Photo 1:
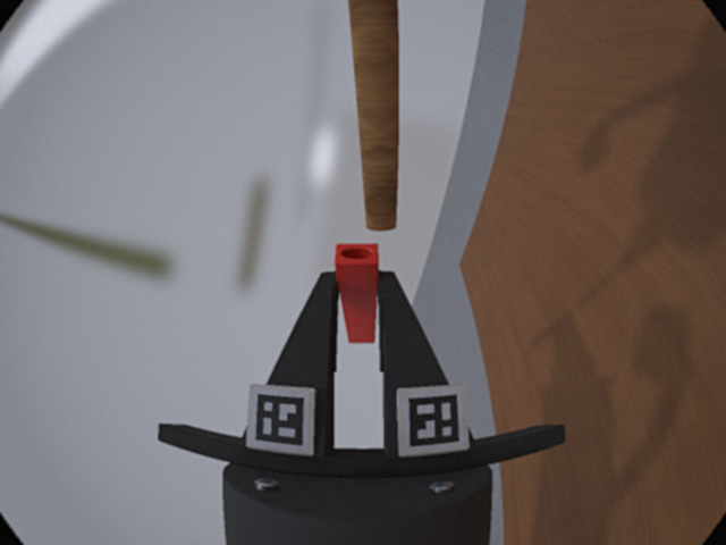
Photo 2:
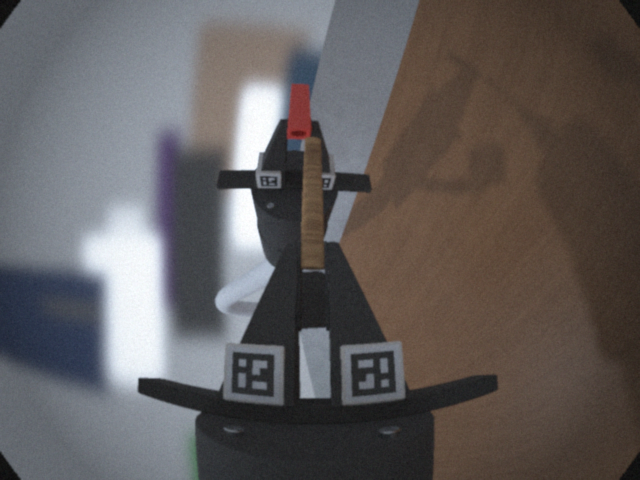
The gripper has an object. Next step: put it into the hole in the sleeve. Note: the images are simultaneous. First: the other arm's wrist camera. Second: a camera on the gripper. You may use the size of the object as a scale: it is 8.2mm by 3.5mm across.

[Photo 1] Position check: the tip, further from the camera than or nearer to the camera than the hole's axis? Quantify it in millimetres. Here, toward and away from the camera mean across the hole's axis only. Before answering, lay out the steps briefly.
Photo 1: tip at (381, 227), hole at (356, 252)
Photo 2: tip at (312, 139), hole at (299, 134)
Let g be the gap along the axis, d the offset away from photo 1's camera, and s the offset to the right in photo 1
s ≈ 6.9 mm
In photo 1 it looks 6.4 mm out along the axis: 0.65 g + 0.76 d - 0.05 s = 6.4
In photo 2 it looks 2.8 mm out along the axis: 0.58 g - 0.82 d + 0.05 s = 2.8
Solving: g = 7.6 mm, d = 2.4 mm
=> Further, 2.4 mm
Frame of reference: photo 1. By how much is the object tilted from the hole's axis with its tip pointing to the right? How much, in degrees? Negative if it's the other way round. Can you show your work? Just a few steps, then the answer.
Tip at (381, 227)
50 mm back along its center line: (374, 25)
If it were straight, that would be at (386, 25)
The difference has a component of 12.1 px to the left
At about 5.95 px/mm, that's 12.1 / 5.95 = 2.0 mm
Its tail end leans asin(2.0 / 50) = 2° that way, so its tip points to the right
=> 2
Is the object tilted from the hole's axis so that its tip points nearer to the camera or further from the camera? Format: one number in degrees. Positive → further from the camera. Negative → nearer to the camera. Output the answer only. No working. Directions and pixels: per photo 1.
0
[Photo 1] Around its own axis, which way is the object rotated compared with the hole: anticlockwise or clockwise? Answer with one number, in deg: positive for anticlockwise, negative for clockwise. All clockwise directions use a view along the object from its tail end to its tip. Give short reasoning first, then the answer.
Across its tip, its midline runs from (366, 227) to (396, 227)
Matched to the hole, that would run from (366, 228) to (396, 227)
So it's rolled about 2° clockwise
=> -2
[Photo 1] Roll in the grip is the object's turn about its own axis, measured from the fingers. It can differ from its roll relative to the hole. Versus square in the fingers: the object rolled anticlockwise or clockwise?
Clockwise
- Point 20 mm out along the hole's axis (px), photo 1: (353, 197)
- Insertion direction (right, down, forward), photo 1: [0.02, 0.59, 0.81]
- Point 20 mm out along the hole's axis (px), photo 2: (299, 157)
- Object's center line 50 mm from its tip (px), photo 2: (312, 219)
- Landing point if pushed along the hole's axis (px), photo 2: (312, 131)
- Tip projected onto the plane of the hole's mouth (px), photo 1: (380, 246)
